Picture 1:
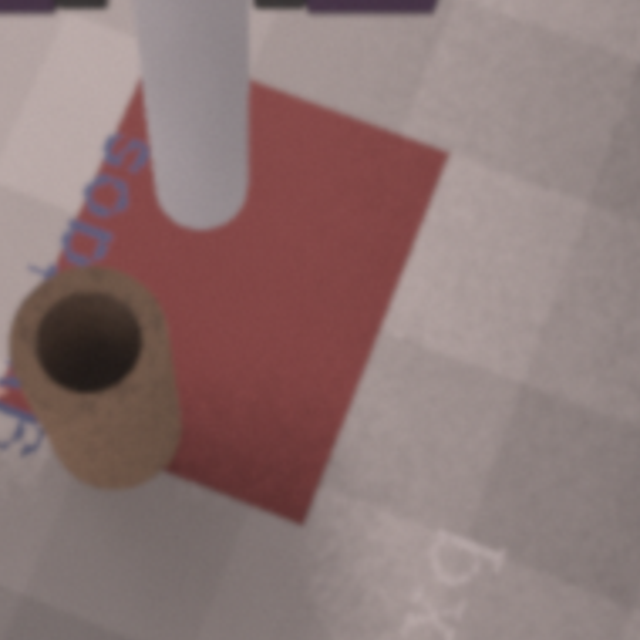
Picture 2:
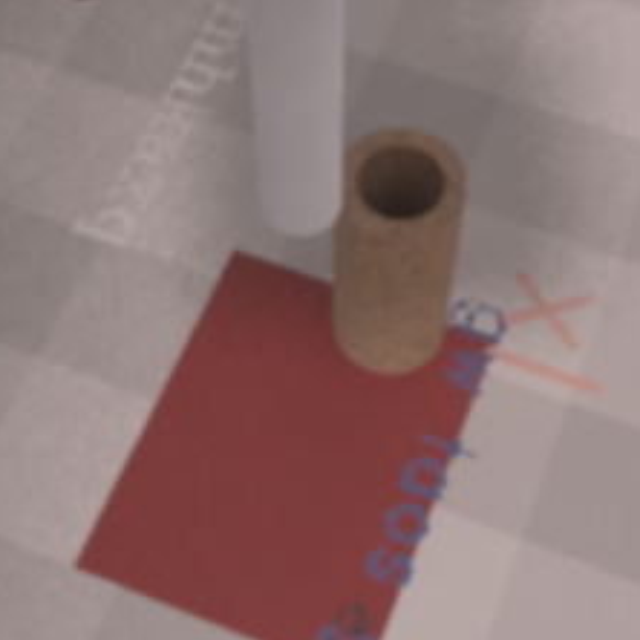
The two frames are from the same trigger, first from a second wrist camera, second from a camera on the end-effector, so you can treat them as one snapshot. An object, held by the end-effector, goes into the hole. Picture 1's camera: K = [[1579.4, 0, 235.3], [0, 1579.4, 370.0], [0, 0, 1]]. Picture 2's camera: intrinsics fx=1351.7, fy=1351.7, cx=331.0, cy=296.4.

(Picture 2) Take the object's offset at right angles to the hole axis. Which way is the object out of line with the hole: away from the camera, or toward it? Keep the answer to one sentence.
It is out of line toward the camera.
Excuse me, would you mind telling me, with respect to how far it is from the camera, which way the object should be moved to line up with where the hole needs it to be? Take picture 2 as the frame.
Farther from the camera
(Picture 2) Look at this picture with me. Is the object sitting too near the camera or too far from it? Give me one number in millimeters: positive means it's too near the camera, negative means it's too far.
+9 mm
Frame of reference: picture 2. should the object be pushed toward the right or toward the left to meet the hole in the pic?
toward the right
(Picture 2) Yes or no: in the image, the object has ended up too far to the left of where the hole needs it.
Yes
